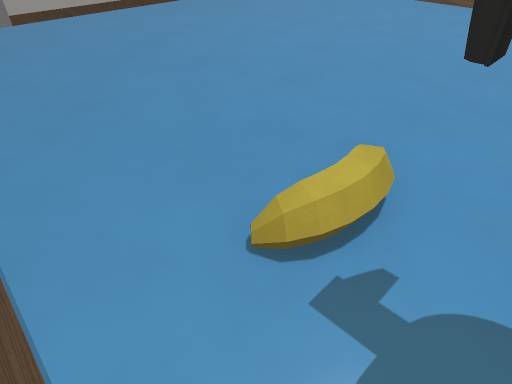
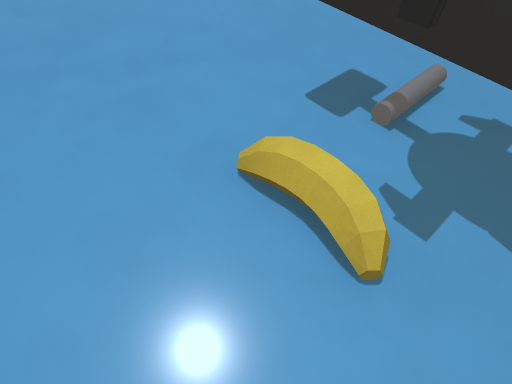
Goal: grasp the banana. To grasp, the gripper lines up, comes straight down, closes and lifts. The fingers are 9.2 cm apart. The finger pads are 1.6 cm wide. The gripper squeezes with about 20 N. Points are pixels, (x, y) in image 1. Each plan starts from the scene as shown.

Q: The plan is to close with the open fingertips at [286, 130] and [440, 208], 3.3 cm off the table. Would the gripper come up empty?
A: Yes.

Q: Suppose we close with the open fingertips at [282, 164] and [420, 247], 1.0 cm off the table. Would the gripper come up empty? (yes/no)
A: no

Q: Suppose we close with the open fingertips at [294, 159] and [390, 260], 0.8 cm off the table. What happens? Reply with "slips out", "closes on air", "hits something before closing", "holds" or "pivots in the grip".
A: holds

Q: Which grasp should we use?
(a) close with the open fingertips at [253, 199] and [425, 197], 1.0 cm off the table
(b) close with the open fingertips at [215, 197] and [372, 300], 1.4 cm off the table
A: (a)

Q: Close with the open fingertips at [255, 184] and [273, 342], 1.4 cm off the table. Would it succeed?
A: No.

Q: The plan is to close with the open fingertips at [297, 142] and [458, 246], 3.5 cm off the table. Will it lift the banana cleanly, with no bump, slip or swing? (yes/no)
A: no

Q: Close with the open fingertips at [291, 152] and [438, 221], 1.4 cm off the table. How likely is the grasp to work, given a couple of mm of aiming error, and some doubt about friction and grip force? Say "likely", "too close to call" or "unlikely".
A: too close to call
